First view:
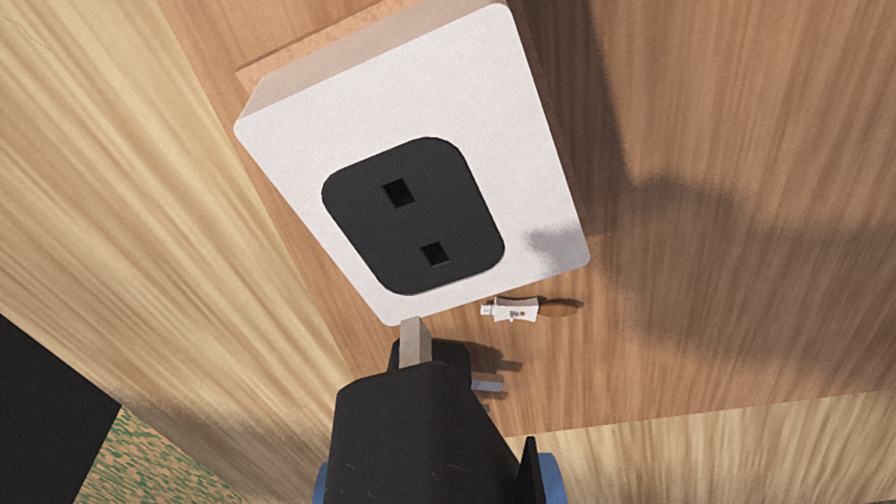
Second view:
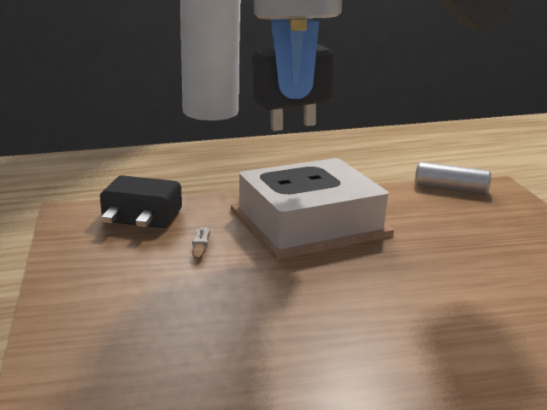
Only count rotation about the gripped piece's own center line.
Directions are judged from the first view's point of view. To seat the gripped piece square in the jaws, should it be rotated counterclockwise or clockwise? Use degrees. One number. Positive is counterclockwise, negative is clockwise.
-20

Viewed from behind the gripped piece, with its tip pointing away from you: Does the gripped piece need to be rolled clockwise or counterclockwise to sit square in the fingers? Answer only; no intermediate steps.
clockwise

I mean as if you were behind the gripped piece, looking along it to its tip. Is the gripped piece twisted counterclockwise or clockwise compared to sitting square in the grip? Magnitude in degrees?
counterclockwise, 20°

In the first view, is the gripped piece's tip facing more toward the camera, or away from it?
away
